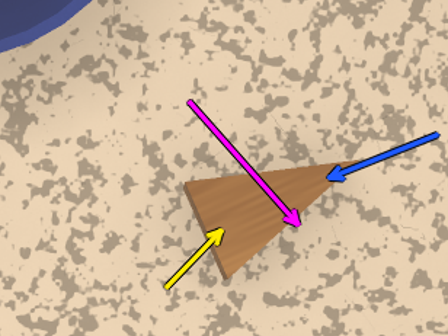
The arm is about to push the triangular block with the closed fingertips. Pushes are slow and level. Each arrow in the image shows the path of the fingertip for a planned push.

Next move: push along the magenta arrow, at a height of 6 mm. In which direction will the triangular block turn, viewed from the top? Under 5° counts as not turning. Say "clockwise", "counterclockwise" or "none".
clockwise
